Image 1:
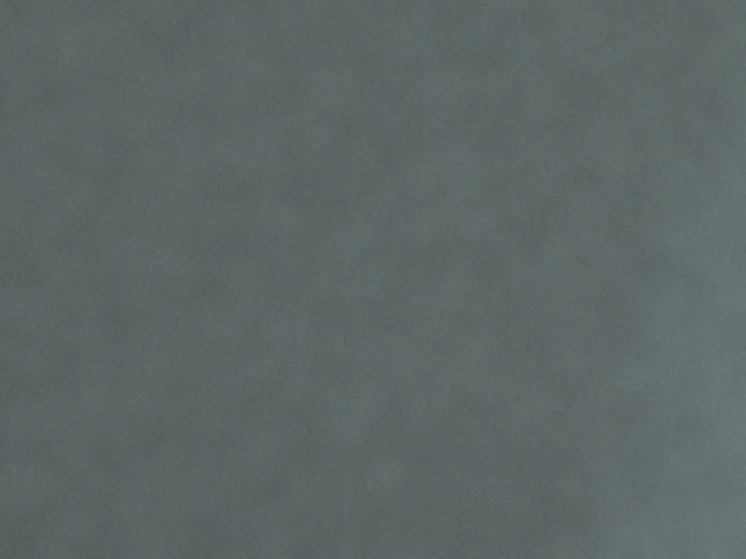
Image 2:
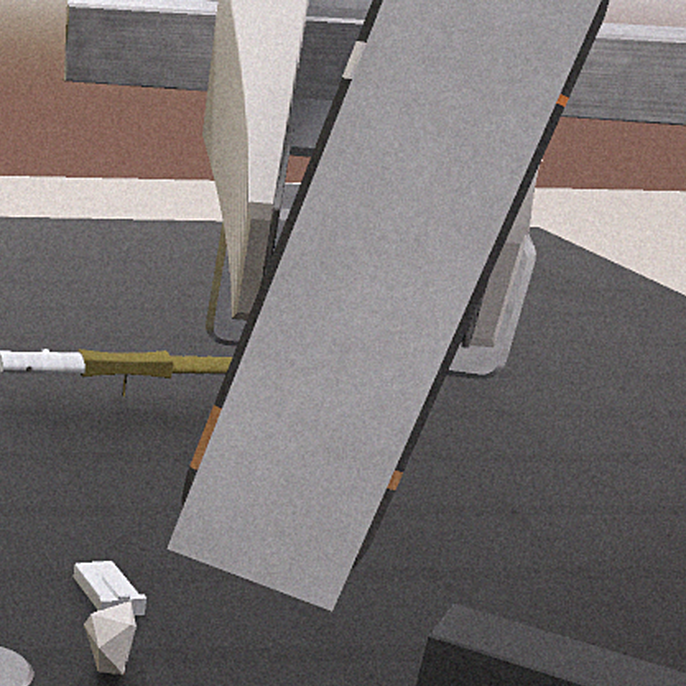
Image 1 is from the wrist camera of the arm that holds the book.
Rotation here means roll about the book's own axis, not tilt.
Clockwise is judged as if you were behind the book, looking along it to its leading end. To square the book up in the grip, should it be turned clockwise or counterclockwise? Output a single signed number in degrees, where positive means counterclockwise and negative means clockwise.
-12.5
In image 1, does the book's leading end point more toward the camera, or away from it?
away
